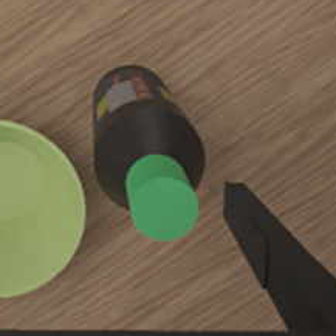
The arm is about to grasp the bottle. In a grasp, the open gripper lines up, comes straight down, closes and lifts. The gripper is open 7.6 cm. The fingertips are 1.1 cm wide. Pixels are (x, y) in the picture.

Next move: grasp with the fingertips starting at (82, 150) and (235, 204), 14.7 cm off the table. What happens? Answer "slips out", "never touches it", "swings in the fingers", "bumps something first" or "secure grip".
secure grip
